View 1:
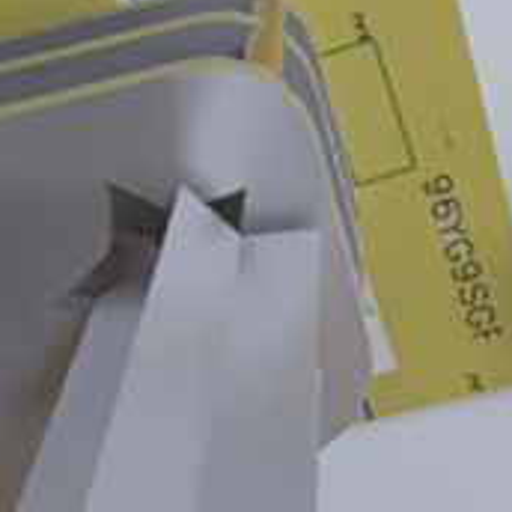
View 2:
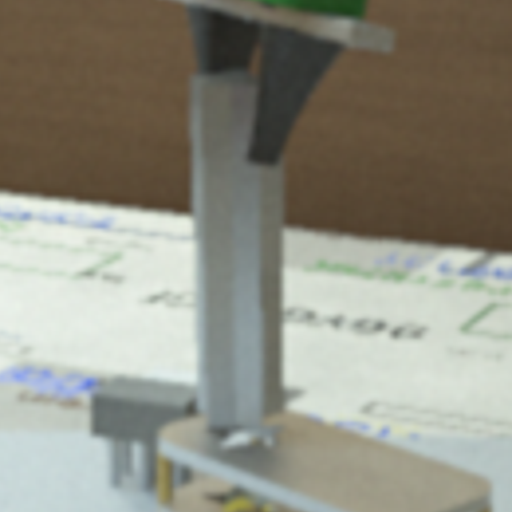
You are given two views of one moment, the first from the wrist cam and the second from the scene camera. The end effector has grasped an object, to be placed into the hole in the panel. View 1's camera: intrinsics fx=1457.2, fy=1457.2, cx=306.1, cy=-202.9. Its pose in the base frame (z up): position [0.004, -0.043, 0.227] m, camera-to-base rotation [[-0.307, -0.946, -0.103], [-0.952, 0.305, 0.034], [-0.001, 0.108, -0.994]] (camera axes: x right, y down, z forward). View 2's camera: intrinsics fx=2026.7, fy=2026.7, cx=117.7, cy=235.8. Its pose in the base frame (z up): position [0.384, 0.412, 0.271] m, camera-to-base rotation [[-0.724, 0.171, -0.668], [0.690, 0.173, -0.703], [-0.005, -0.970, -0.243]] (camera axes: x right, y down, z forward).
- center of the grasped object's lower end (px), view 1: (220, 299)
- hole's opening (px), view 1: (170, 278)
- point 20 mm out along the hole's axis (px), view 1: (153, 357)
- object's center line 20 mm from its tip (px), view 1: (206, 376)
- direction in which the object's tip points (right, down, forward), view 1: [0.02, -0.07, 1.00]
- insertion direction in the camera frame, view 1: [0.00, -0.11, 0.99]
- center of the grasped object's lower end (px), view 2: (239, 415)
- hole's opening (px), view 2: (245, 432)
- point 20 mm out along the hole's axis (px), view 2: (246, 372)
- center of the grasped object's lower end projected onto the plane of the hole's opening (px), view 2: (238, 426)
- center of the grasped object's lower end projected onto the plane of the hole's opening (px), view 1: (221, 286)

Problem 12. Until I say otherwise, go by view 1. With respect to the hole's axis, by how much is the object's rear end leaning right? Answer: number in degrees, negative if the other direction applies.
-1

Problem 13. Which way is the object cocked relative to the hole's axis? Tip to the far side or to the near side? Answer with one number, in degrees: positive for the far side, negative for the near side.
2

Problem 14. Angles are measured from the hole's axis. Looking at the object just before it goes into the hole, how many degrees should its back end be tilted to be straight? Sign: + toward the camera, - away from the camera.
-2°

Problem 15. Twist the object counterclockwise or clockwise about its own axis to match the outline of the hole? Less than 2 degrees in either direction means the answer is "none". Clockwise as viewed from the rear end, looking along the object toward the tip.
counterclockwise

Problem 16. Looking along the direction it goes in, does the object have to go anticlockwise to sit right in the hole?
Yes

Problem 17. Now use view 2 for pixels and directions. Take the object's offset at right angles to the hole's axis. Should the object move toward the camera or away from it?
toward

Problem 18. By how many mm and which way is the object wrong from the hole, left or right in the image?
2.2 mm left

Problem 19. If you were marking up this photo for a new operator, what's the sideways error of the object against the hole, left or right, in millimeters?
Left, 2.2 mm
